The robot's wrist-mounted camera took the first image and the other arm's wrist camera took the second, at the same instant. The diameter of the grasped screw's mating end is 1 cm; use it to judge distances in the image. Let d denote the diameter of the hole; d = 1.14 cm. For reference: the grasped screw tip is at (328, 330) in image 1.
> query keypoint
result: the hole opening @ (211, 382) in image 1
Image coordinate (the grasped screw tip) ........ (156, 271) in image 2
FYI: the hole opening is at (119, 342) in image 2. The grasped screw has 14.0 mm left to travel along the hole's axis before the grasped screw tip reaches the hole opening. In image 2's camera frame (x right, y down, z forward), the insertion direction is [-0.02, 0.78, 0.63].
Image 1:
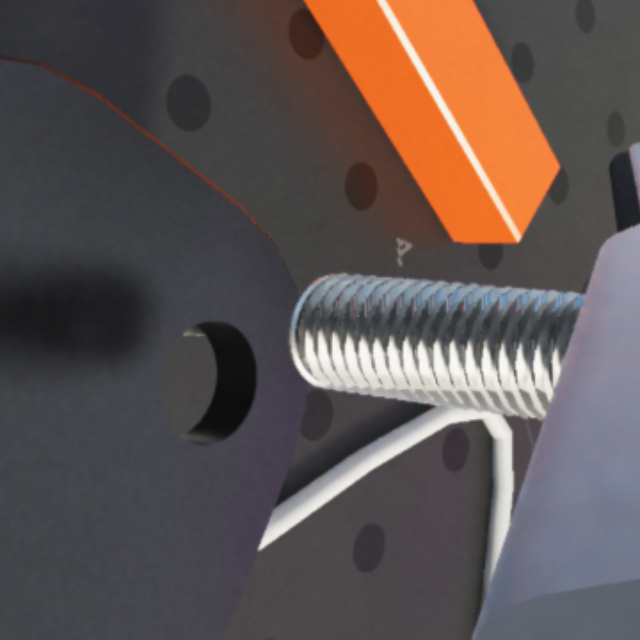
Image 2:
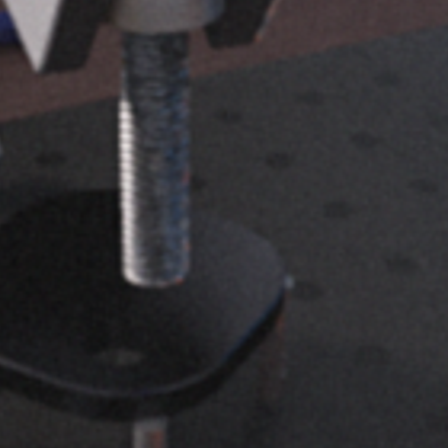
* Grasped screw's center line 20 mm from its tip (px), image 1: (510, 350)
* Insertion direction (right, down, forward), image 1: [-0.83, 0.01, 0.56]
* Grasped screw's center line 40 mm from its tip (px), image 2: (155, 27)
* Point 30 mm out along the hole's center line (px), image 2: (122, 178)
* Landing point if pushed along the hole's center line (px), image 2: (153, 345)
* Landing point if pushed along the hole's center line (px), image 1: (216, 323)

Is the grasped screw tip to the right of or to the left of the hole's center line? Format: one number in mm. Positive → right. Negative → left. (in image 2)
5.4

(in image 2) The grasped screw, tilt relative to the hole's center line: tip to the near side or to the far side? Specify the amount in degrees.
Near side, 3 deg

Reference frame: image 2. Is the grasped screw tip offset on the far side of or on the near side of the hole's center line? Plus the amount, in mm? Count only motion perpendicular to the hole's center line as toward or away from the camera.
Near side, 0.5 mm

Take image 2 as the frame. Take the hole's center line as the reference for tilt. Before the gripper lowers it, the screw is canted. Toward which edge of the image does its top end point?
Left
